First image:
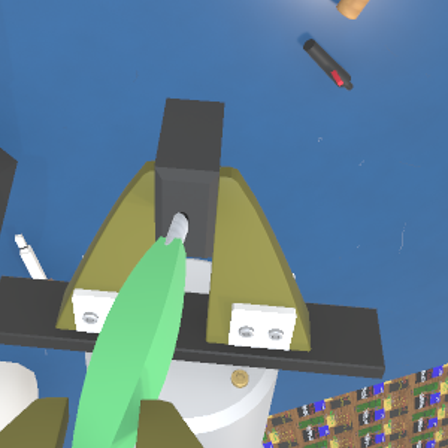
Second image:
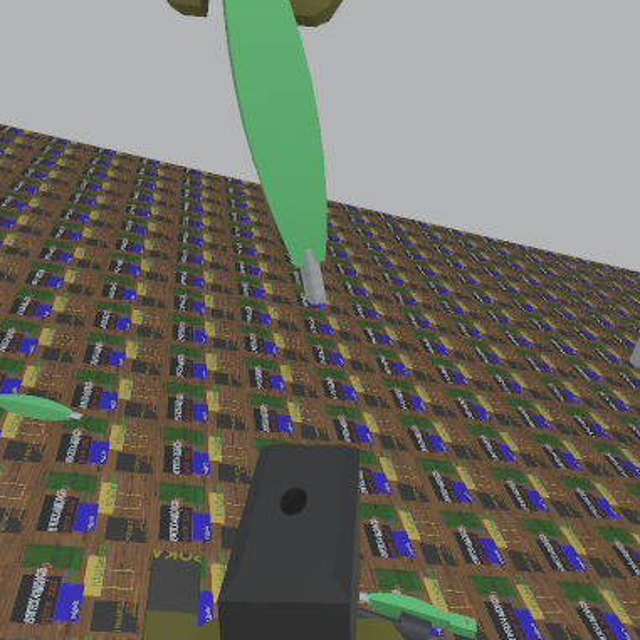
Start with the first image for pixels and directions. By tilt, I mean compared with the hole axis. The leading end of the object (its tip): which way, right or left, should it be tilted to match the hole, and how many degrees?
Left, 10°

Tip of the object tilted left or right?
Right

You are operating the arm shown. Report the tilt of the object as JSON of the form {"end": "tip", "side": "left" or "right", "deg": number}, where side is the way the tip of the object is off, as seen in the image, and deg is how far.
{"end": "tip", "side": "right", "deg": 10}

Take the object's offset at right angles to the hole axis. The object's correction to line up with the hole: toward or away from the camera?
Away

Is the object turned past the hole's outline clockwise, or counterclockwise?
counterclockwise
